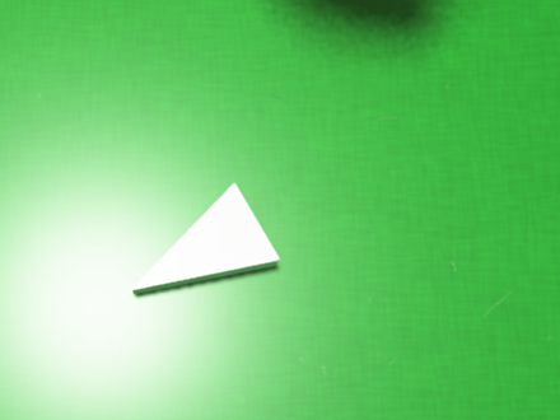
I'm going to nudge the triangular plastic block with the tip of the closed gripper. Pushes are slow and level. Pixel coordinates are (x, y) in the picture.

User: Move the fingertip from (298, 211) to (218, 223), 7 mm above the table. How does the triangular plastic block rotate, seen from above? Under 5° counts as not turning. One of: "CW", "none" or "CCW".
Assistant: CCW

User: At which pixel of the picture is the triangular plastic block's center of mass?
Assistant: (214, 247)

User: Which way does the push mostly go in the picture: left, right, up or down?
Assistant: left
